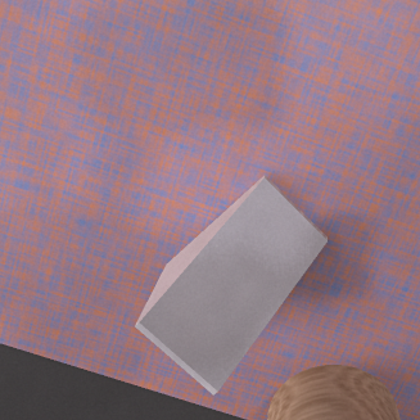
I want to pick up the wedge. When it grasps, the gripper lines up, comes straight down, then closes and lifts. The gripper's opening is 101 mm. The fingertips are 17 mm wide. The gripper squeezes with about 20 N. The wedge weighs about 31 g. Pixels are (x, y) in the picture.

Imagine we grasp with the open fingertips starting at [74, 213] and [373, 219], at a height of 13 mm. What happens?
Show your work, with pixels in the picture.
Way in: clear.
The fingers overlap it by 8 mm from their tips.
They meet a corner or a slope.
That's too steep for friction to hold.
Answer: It slips out of the fingers as they lift.
